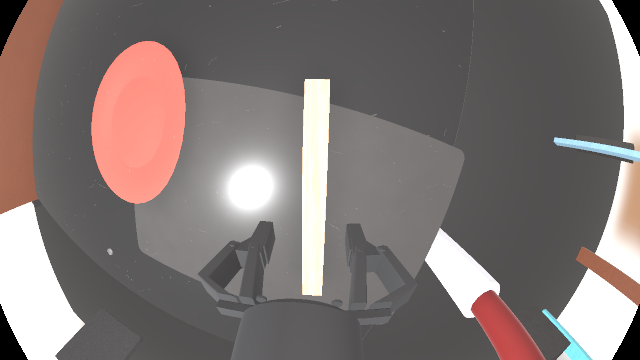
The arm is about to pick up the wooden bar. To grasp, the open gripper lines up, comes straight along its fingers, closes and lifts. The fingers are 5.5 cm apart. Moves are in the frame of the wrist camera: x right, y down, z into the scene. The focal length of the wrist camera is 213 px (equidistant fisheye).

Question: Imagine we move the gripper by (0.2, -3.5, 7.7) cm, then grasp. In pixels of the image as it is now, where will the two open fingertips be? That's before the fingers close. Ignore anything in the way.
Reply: (289, 183) and (339, 184)

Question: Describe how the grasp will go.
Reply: It's held firmly, and lifts cleanly.

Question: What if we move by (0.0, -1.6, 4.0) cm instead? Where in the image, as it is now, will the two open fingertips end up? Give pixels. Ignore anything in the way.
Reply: (282, 204) and (340, 206)

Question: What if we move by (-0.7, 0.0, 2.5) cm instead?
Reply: (271, 224) and (333, 226)

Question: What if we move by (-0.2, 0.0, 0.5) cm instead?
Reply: (272, 228) and (342, 230)
